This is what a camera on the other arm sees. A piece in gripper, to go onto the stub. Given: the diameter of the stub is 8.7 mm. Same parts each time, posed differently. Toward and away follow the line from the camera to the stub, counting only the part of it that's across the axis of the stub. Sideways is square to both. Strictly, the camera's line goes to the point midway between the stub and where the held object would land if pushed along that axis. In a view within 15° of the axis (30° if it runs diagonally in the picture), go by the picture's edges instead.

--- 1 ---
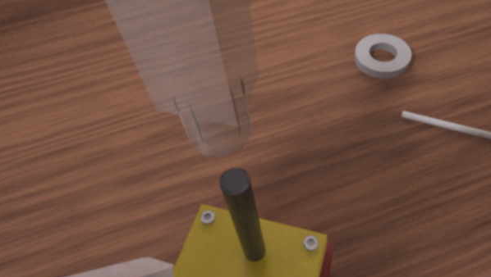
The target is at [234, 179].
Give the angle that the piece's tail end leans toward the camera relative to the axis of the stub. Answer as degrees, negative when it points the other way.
0
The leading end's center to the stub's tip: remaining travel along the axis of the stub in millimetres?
22.8 mm

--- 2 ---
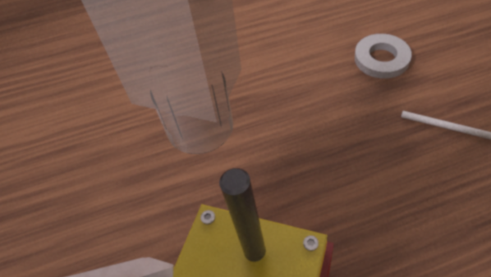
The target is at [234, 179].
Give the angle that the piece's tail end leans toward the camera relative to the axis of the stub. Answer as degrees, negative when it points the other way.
1
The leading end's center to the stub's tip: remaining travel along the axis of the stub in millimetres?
26.9 mm

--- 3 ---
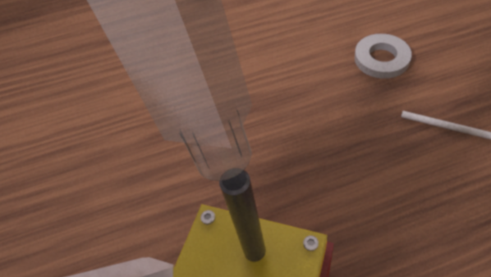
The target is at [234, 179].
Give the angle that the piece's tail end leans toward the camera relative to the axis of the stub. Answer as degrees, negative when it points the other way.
-9
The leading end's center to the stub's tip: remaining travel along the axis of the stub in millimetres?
9.7 mm

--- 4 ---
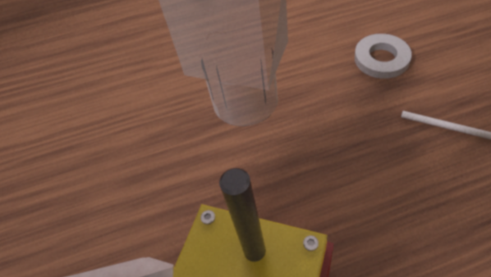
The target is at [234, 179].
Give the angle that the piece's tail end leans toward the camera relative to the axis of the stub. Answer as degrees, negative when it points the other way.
0
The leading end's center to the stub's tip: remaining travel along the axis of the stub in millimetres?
28.1 mm

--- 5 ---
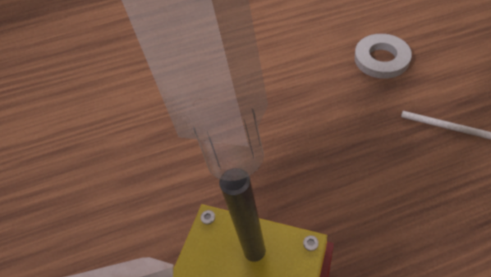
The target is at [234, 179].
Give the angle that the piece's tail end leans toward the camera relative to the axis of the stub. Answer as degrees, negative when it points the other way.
-11
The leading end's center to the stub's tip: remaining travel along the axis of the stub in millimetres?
10.6 mm

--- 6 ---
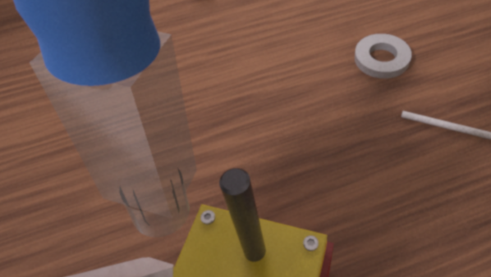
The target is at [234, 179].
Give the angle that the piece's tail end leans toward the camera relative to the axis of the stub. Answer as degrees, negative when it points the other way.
-1
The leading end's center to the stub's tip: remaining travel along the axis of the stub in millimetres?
1.0 mm

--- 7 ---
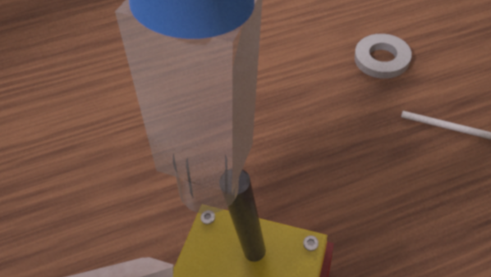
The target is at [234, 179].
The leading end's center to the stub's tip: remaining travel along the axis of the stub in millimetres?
9.0 mm

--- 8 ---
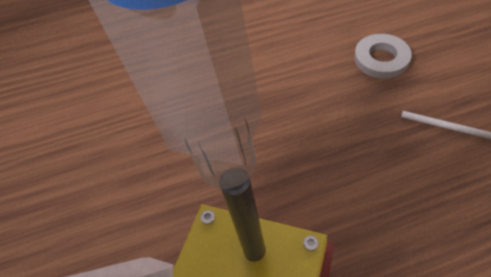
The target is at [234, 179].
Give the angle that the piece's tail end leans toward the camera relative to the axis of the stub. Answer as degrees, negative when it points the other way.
-1
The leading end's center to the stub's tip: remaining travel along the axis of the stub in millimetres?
11.2 mm
